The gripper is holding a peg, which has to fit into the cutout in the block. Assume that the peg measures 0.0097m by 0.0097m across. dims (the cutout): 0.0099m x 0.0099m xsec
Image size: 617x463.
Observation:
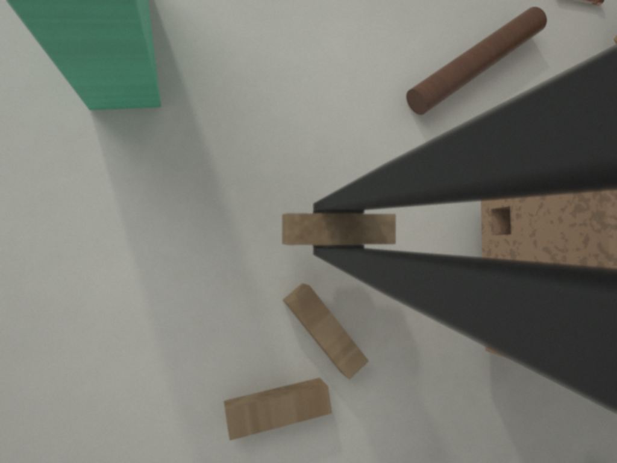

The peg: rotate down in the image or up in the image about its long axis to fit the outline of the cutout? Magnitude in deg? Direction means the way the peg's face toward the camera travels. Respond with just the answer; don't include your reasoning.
3 degrees up
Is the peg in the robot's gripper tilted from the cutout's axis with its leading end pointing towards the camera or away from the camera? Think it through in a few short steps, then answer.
Leading end at (390, 229)
30 mm back along its center line: (300, 229)
If it were straight, that would be at (301, 229)
The difference has a component of 1.4 px away from the camera
At about 0.77 px/mm, that's 1.4 / 0.77 = 1.8 mm
Its back end leans asin(1.8 / 30) = 3° that way, so its leading end points towards the camera
Final answer: Towards
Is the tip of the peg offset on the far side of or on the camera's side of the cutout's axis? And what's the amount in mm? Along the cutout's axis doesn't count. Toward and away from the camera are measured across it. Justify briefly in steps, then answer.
Leading end at (390, 229), cutout at (500, 221)
Gap along the axis ≈ 44.2 mm
Pushed straight in, it lands at (503, 228)
Its miss has a component of 3.2 px towards the camera
Scale that way ≈ 1.96 px/mm
Offset = 3.2 / 1.96 = 1.6 mm
Final answer: 1.6 mm to the camera's side
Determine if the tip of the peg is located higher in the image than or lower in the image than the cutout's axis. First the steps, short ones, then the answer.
Leading end at (390, 229), cutout at (500, 221)
Gap along the axis ≈ 44.2 mm
Pushed straight in, it lands at (503, 228)
Its miss has a component of 7.7 px down in the image
Scale that way ≈ 2.79 px/mm
Offset = 7.7 / 2.79 = 2.8 mm
Final answer: Lower
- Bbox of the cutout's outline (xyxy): [491, 206, 511, 235]
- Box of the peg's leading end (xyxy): [384, 213, 396, 244]
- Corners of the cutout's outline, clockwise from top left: (491, 208), (510, 206), (511, 234), (491, 235)
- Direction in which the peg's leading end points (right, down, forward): [0.98, 0.00, 0.20]
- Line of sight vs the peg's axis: 68 degrees
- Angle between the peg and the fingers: 96 degrees
